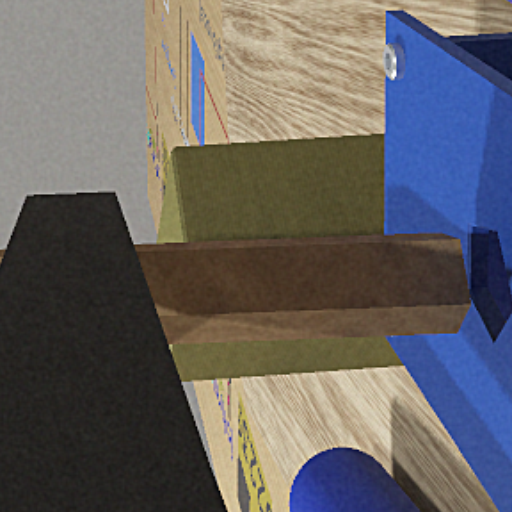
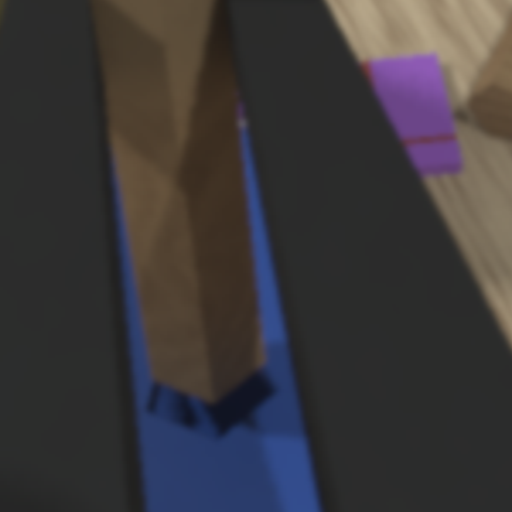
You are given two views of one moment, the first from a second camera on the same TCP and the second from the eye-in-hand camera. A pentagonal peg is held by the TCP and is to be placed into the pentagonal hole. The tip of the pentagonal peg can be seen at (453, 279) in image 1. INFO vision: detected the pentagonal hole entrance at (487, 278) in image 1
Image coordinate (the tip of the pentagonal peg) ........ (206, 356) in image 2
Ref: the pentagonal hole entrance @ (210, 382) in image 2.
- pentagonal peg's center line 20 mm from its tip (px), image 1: (271, 286)
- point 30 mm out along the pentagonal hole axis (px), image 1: (216, 297)
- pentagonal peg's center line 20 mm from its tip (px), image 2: (186, 204)
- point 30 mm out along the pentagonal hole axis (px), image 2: (178, 164)
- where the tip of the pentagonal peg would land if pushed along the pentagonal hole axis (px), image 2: (210, 380)
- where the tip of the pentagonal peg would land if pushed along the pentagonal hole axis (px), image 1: (486, 276)
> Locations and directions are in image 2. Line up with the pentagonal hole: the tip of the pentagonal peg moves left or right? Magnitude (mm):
0.0 mm
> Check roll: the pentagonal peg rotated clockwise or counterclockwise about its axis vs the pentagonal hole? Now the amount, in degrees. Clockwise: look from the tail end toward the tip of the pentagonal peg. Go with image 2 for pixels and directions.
0°
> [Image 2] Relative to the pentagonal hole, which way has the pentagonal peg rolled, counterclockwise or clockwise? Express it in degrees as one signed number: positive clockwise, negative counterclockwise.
0
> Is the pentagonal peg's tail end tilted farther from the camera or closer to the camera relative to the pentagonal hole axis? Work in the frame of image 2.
farther
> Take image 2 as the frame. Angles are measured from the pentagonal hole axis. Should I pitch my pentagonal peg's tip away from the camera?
Yes.
